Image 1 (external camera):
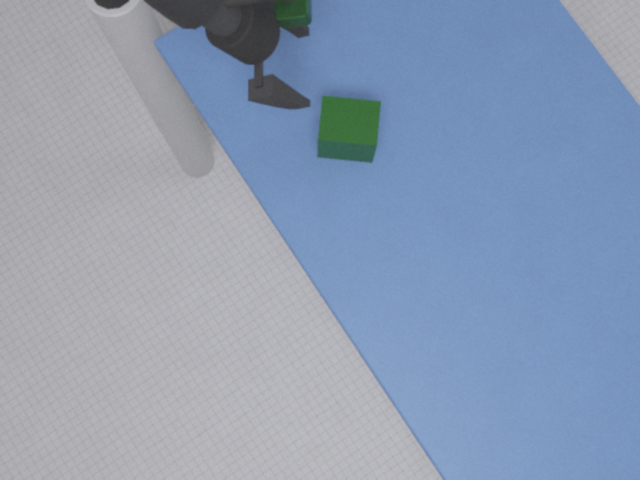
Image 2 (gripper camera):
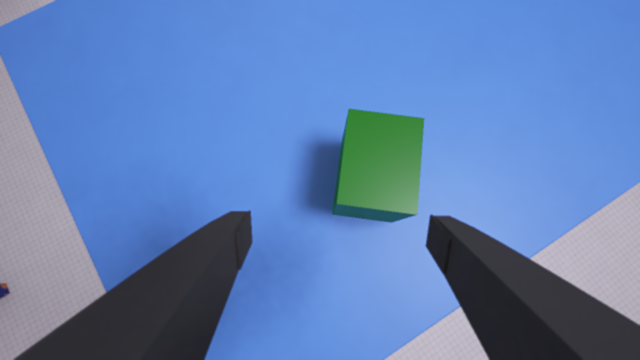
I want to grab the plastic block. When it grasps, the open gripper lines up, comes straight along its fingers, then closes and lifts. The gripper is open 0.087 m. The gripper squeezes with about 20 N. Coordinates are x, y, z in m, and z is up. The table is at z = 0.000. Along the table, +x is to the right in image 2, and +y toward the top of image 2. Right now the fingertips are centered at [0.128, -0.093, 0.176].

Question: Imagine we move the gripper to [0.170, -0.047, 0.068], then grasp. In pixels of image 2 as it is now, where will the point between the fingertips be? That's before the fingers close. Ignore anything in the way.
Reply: [378, 181]

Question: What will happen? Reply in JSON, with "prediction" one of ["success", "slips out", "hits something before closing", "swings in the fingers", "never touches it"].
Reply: {"prediction": "success"}

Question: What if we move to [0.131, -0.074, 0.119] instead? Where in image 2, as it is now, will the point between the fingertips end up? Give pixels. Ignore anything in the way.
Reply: [338, 204]

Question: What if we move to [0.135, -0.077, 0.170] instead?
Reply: [350, 198]
